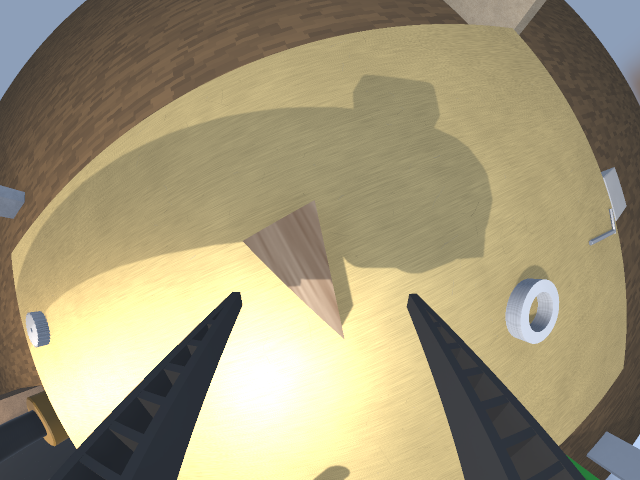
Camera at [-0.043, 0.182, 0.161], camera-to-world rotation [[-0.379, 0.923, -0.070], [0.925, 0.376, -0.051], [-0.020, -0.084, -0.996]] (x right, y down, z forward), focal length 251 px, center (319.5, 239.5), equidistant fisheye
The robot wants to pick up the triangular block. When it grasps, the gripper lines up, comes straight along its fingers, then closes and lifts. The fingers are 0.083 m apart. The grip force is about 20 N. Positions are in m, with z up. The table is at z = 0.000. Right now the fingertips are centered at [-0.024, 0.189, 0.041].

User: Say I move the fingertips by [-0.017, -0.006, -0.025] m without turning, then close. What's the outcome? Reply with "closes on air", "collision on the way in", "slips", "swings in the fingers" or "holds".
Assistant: holds

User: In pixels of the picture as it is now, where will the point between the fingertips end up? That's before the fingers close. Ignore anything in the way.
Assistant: [325, 264]
